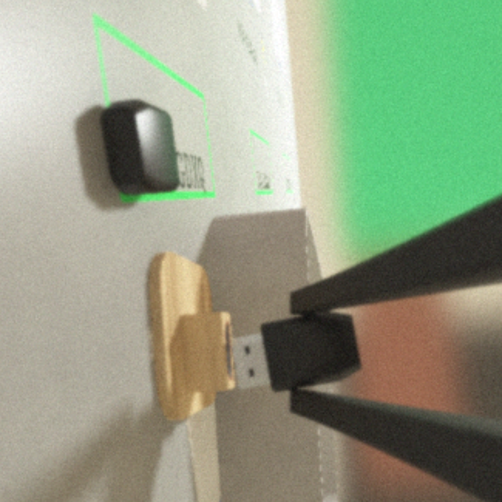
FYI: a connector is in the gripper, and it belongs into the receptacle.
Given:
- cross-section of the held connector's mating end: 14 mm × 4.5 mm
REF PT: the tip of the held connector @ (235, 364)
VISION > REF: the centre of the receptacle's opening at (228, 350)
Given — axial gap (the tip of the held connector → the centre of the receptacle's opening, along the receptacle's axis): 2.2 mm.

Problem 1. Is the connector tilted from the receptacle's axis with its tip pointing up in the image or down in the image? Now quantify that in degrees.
6.6° down
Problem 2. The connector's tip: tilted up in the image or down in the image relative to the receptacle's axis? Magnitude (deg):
6.6° down
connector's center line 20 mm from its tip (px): (307, 350)
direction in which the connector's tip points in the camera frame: [-0.98, 0.18, 0.11]
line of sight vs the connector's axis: 79.7°
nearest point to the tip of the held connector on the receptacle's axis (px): (236, 350)
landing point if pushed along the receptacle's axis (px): (227, 364)
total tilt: 6.6°
